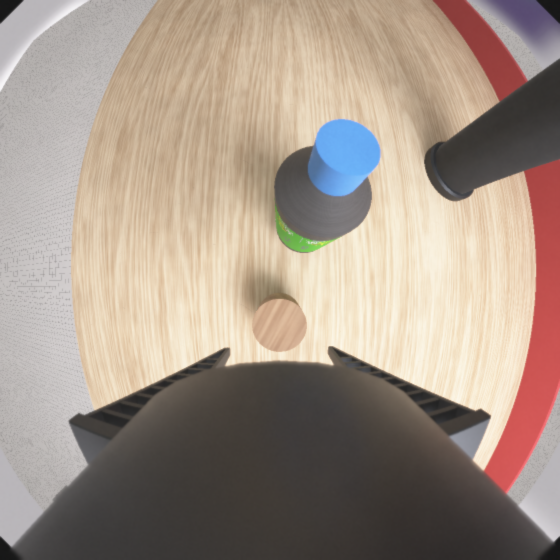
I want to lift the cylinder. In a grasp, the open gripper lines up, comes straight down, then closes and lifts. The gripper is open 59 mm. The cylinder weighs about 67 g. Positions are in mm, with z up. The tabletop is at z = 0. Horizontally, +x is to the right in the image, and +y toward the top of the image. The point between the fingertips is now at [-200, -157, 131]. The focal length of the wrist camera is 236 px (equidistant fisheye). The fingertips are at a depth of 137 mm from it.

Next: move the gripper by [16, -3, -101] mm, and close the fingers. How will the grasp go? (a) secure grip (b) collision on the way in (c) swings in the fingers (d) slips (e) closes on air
b

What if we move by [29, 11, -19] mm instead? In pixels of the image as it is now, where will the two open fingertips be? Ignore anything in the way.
[277, 327] and [362, 324]

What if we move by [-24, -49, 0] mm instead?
[201, 413] and [287, 417]

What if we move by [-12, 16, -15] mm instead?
[215, 320] and [305, 319]

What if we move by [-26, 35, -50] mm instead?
[210, 287] and [283, 286]

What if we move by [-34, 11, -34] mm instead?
[195, 319] and [272, 320]

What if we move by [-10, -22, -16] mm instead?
[222, 371] and [307, 372]

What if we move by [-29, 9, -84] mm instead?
[217, 312] and [278, 312]

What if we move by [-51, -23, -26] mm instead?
[175, 363] and [249, 368]
